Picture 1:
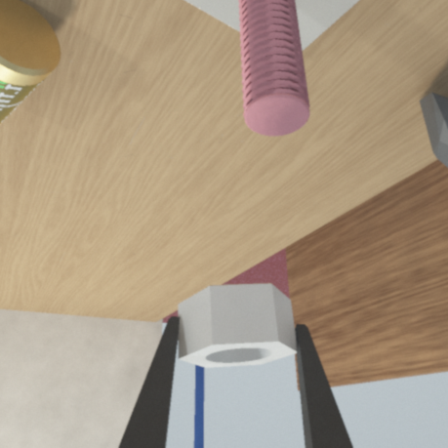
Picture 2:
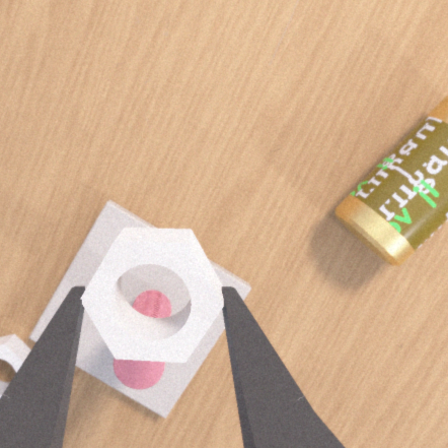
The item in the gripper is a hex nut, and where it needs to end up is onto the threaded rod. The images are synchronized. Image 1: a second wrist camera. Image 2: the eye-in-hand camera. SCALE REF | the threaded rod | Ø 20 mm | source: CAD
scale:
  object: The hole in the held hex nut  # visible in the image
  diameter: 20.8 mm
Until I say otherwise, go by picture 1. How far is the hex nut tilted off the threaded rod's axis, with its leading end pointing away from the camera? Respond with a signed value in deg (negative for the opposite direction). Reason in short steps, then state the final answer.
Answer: If it were straight, the hex nut would be seen about 76° from end-on
It's seen about 72° from end-on
Its tail end leans 76 - 72 = 4° toward the camera, so its leading end points away from the camera
Answer: 4

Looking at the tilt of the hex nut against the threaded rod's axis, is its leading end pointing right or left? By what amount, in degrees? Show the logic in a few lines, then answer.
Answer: Leading end at (235, 301)
10 mm back along its center line: (237, 332)
If it were straight, that would be at (236, 332)
The difference has a component of 1.6 px right
At about 3.17 px/mm, that's 1.6 / 3.17 = 0.5 mm
Its tail end leans asin(0.5 / 10) = 3° that way, so its leading end points left
Answer: 3° left

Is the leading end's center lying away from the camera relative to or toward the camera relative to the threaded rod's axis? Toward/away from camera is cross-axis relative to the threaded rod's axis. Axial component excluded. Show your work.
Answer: Picture 1: leading end at (235, 301), threaded rod at (277, 118)
Picture 2: leading end at (157, 283), threaded rod at (138, 366)
Let g be the gap along the axis, d the offset away from picture 1's camera, and s the offset to the right in picture 1
s ≈ -15.9 mm
In picture 1 it looks 57.5 mm out along the axis: 0.79 g + 0.61 d + 0.05 s = 57.5
In picture 2 it looks -23.6 mm out along the axis: 0.38 g - 0.86 d + 0.35 s = -23.6
Solving: g = 42.9 mm, d = 39.9 mm
Answer: away
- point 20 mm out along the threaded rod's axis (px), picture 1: (282, 176)
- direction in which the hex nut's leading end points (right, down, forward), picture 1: [-0.07, -0.84, 0.54]
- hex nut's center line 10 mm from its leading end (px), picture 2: (153, 294)
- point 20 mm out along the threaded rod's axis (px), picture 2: (133, 388)
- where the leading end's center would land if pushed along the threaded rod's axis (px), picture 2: (164, 255)
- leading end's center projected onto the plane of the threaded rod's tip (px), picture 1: (232, 186)
